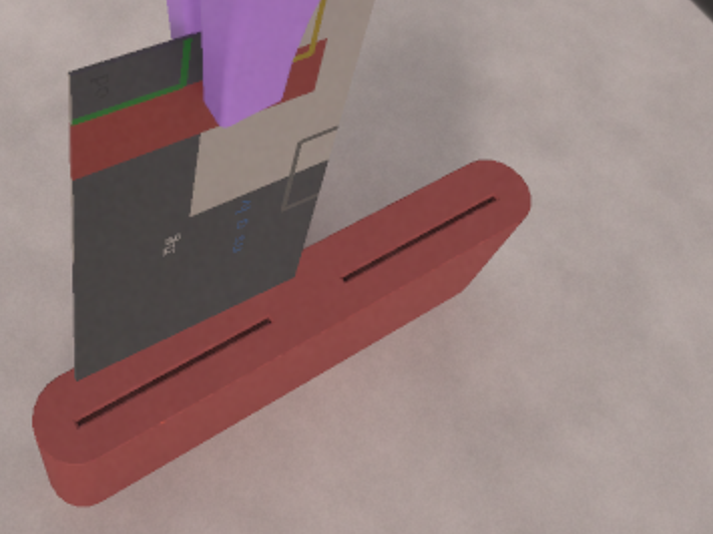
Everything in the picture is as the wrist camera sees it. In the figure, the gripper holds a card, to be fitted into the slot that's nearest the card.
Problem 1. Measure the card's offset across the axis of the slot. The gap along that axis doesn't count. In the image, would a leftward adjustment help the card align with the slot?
Yes
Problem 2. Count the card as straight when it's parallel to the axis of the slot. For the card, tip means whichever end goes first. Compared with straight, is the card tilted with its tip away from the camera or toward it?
It's tilted with its tip toward the camera.
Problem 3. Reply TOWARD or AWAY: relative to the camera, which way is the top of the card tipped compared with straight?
AWAY
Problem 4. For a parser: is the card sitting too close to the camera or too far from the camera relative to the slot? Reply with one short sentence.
It is too close to the camera.
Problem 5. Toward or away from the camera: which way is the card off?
Toward the camera
